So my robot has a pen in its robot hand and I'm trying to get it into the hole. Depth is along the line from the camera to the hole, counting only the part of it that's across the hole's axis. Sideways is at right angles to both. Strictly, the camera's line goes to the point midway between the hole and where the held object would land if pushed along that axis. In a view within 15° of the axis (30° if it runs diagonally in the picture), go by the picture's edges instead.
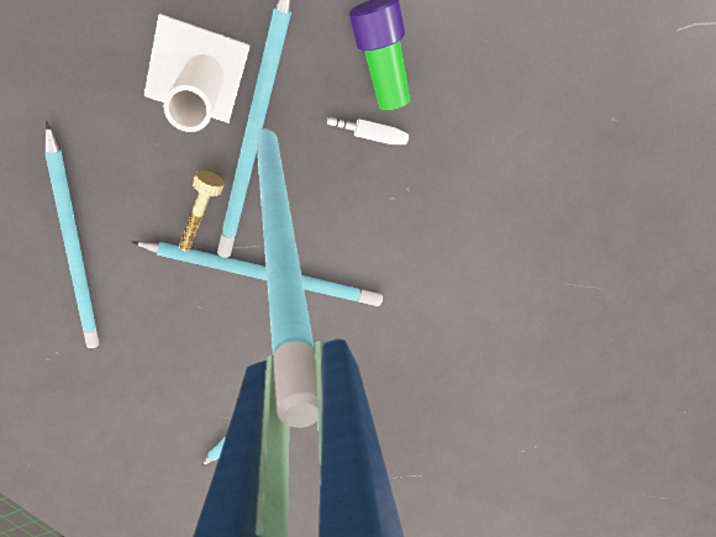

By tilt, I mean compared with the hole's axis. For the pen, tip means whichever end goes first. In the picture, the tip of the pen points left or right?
left

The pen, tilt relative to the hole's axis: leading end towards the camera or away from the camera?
away

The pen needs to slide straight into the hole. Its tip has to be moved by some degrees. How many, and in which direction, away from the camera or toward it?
5 degrees, toward the camera.

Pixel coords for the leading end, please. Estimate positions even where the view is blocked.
(265, 127)

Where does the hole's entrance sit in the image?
(187, 109)

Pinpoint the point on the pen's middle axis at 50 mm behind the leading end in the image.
(272, 181)

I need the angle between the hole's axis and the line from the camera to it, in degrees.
22°

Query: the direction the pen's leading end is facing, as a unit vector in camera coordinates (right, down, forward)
[-0.09, -0.51, 0.85]

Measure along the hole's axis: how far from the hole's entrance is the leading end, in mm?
11 mm

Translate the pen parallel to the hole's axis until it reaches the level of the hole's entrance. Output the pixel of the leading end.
(266, 117)

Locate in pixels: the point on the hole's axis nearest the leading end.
(182, 119)

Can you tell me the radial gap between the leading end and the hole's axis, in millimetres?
30 mm

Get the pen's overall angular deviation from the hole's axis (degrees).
6°
